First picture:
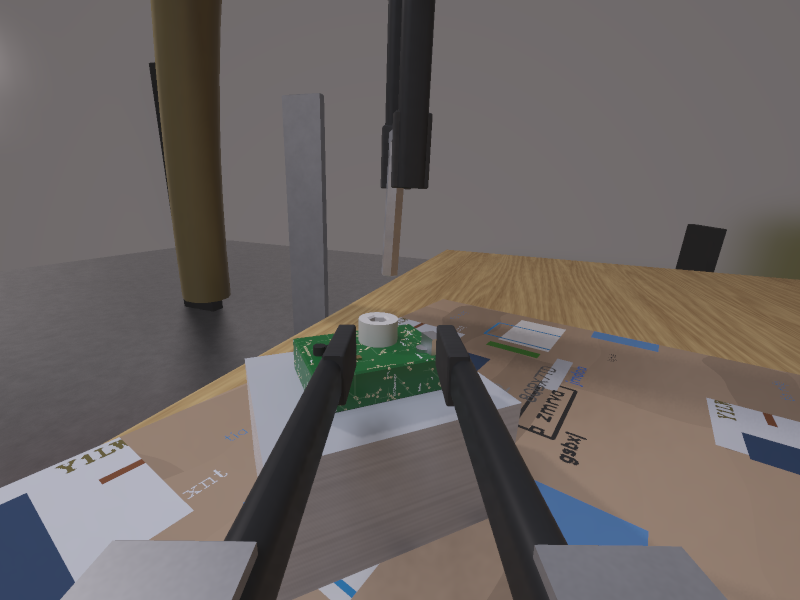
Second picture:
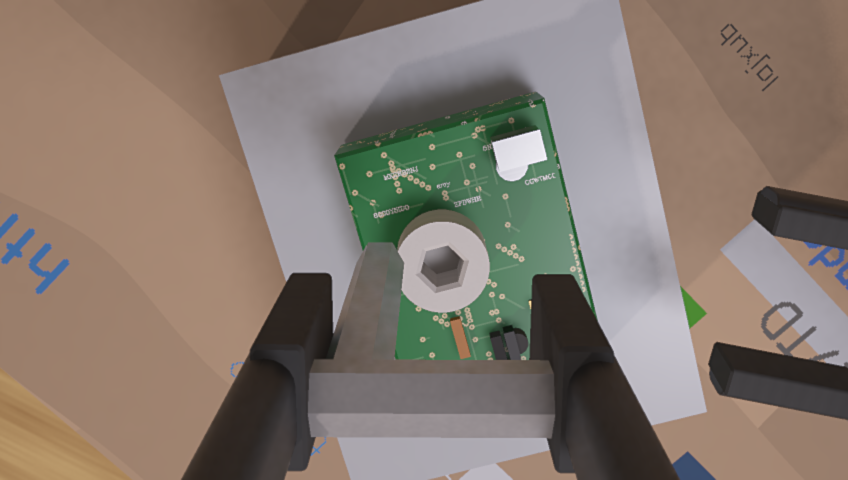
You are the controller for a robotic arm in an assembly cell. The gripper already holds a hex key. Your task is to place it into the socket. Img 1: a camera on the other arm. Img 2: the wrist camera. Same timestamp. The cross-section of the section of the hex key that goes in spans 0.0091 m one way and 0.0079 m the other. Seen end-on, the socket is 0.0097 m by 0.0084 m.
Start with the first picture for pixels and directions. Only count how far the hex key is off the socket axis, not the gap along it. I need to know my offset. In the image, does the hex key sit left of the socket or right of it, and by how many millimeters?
Right of it, 5.0 mm

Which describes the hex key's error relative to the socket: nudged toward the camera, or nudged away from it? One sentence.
It's nudged away from the camera.

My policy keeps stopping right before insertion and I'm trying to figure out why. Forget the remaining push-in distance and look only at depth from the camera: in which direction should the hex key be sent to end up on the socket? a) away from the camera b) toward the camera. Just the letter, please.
b

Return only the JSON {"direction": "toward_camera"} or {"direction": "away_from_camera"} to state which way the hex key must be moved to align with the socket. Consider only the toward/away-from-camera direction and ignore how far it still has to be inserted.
{"direction": "toward_camera"}

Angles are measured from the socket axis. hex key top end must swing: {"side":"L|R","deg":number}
{"side":"L","deg":2}

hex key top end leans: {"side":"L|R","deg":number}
{"side":"R","deg":2}
